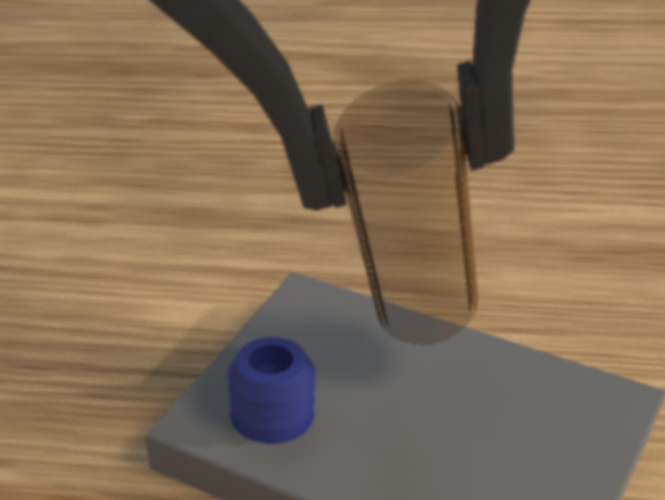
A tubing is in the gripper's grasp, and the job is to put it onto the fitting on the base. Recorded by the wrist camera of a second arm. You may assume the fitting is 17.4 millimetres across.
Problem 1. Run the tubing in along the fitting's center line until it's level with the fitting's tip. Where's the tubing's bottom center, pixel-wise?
(424, 317)
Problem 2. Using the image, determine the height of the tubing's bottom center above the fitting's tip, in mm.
4 mm
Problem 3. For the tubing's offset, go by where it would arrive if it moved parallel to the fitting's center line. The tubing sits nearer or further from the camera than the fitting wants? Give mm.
Further, 15 mm.
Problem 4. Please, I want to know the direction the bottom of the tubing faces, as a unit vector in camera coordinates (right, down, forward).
[0.28, 0.42, 0.87]
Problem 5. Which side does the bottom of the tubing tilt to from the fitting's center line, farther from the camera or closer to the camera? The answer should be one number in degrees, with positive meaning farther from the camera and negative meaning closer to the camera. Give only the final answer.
18
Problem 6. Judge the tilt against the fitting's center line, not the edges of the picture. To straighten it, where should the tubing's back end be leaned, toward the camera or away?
It should be leaned away from the camera.
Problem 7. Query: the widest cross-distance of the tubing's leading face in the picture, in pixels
104 px
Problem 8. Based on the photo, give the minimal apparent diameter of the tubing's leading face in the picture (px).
83 px
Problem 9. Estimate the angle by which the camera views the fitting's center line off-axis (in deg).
49°
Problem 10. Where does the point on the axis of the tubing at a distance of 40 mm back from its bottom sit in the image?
(402, 164)
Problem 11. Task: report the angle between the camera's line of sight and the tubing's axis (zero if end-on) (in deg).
34°
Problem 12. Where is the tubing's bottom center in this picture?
(426, 302)
